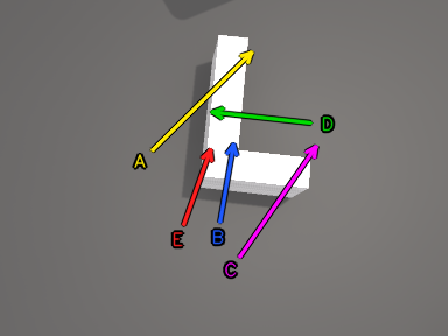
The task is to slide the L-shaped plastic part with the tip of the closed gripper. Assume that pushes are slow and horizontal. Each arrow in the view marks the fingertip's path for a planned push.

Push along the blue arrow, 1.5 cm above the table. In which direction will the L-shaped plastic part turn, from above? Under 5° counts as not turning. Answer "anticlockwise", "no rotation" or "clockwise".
no rotation
